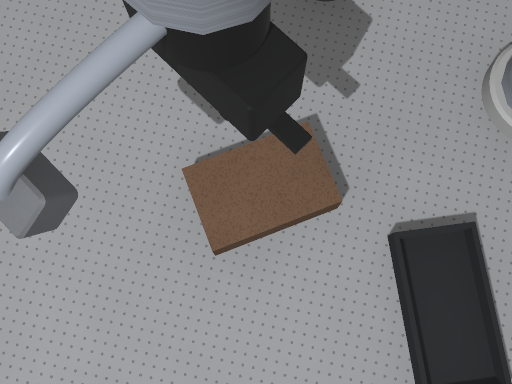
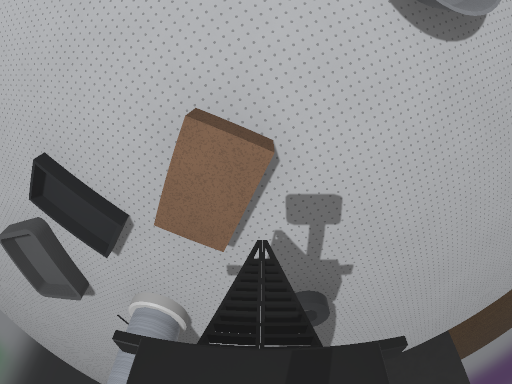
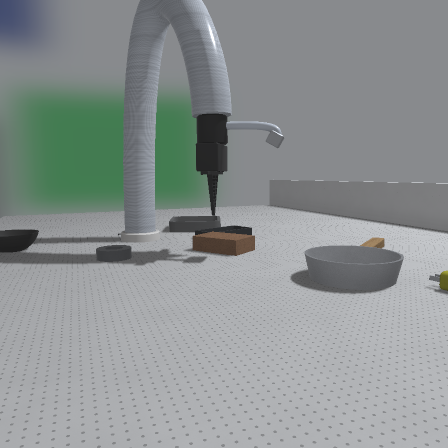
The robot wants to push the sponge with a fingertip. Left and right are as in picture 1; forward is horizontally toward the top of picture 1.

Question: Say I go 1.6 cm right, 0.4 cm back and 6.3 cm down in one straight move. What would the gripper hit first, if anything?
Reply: The sponge
